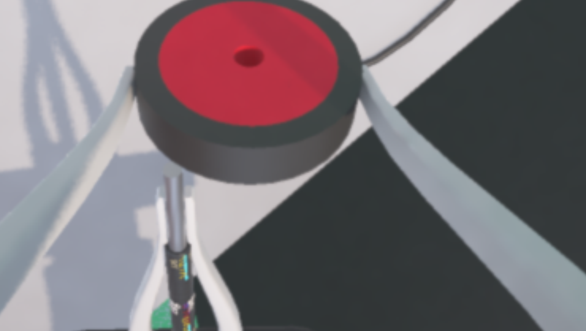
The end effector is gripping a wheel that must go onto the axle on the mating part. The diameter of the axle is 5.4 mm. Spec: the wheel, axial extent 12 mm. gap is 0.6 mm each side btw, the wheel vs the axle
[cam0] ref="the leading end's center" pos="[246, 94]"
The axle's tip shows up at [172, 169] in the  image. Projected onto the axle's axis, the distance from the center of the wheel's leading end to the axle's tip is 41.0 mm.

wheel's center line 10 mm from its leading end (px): [248, 61]
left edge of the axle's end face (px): [162, 170]
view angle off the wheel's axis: 43.4 degrees
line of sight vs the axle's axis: 36.9 degrees
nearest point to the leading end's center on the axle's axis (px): [164, 60]
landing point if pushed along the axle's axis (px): [242, 204]

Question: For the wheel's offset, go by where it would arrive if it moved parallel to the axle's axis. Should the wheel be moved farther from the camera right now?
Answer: Yes

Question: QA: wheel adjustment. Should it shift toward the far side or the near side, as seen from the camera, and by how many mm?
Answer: Far side, 12 mm
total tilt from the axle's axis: 0.8 degrees
